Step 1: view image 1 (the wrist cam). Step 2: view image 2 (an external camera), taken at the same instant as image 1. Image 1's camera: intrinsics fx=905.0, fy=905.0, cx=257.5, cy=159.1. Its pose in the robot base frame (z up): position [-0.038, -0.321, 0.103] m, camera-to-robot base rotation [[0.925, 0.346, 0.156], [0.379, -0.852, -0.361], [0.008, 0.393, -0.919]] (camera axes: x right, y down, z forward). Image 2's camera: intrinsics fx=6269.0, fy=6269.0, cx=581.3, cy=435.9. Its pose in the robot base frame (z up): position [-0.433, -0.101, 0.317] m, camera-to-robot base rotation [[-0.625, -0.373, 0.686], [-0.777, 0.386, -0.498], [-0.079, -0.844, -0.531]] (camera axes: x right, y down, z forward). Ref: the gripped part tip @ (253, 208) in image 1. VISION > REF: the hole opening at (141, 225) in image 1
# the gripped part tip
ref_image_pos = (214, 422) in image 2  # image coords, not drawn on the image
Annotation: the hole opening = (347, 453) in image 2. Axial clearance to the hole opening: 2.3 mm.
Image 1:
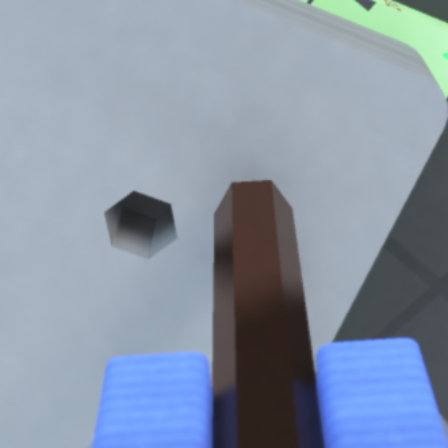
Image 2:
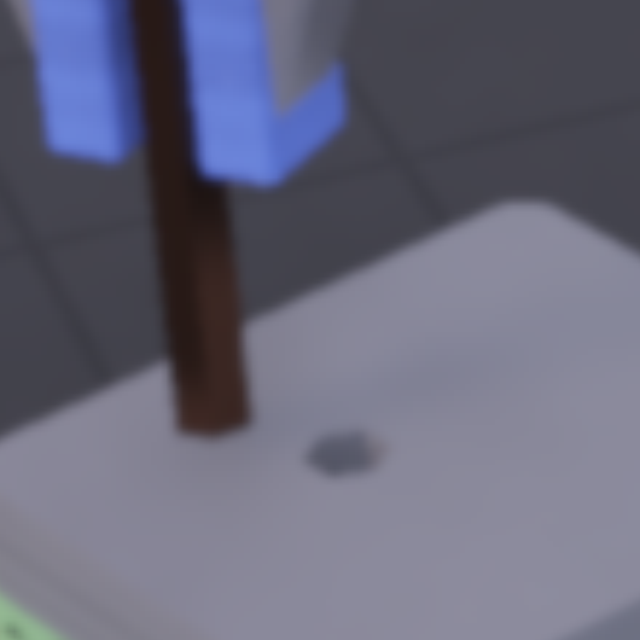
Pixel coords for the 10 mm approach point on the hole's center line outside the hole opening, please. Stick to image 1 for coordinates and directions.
(129, 273)
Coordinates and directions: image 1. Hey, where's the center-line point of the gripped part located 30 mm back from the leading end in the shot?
(266, 413)
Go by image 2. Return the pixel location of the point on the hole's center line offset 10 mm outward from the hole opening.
(336, 359)
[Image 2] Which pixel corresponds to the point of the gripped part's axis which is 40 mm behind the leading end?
(170, 19)
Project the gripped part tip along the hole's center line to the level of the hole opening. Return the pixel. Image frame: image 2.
(217, 444)
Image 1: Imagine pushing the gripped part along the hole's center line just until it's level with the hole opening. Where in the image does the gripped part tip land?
(253, 198)
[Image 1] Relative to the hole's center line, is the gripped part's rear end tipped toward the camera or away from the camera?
Away
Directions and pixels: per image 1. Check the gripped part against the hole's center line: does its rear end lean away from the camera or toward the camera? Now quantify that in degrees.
Away, 4°
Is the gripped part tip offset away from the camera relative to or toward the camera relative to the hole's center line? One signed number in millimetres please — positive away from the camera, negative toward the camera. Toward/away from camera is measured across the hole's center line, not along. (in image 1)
-5
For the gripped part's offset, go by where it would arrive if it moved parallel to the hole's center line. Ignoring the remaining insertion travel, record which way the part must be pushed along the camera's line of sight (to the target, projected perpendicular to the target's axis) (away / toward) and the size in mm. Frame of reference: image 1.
Away, 5 mm
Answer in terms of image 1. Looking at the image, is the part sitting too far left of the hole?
No
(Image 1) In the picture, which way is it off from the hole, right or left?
right
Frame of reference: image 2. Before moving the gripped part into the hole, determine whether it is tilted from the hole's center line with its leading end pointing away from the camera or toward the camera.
Toward
